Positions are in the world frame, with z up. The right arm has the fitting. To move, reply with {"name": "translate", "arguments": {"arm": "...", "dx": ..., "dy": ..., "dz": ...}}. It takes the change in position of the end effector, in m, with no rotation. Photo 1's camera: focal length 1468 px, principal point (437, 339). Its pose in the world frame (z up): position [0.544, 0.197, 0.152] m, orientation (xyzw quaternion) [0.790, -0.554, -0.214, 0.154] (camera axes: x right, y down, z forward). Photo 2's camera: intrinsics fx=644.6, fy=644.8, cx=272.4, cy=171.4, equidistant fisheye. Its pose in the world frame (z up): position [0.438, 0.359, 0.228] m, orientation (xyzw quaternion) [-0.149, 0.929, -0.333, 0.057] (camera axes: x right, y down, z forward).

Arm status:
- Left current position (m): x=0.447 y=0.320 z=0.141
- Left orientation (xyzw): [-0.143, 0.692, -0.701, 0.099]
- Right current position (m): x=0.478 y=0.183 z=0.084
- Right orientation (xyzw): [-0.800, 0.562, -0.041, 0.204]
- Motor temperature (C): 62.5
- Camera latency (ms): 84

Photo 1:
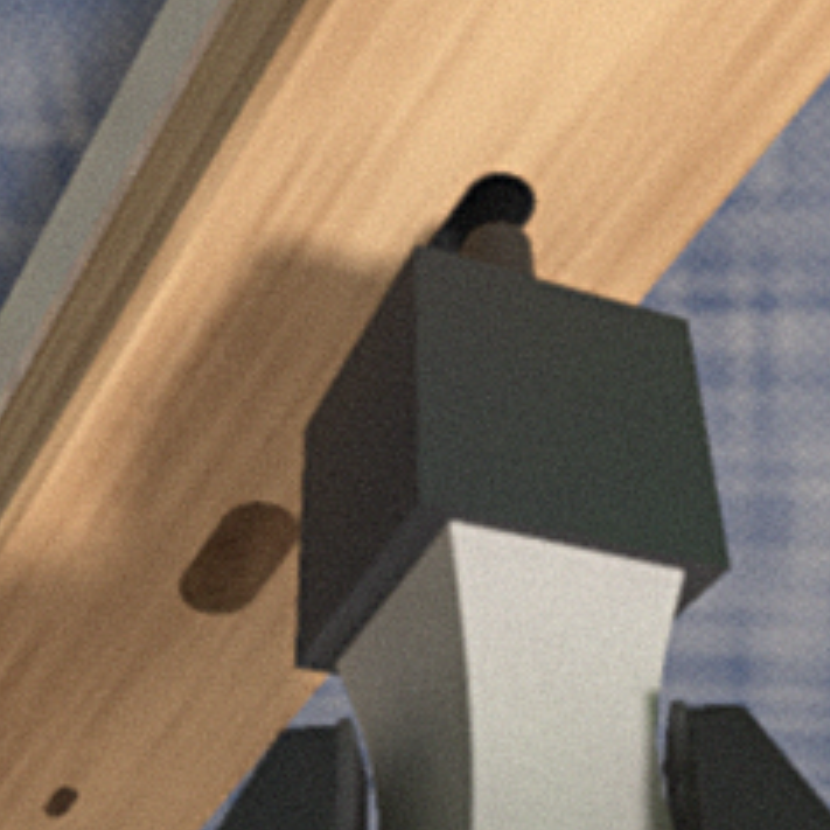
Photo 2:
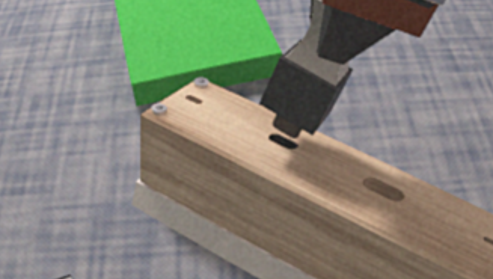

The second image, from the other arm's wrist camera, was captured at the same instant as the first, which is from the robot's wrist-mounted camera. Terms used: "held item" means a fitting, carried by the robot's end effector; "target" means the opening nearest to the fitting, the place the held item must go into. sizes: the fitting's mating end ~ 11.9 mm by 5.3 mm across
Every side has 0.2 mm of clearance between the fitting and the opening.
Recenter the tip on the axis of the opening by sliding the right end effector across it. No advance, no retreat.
{"name": "translate", "arguments": {"arm": "right", "dx": 0.000, "dy": 0.000, "dz": 0.000}}
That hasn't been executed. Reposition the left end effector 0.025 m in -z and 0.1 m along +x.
{"name": "translate", "arguments": {"arm": "left", "dx": 0.100, "dy": 0.000, "dz": -0.025}}
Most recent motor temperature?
62.5 C
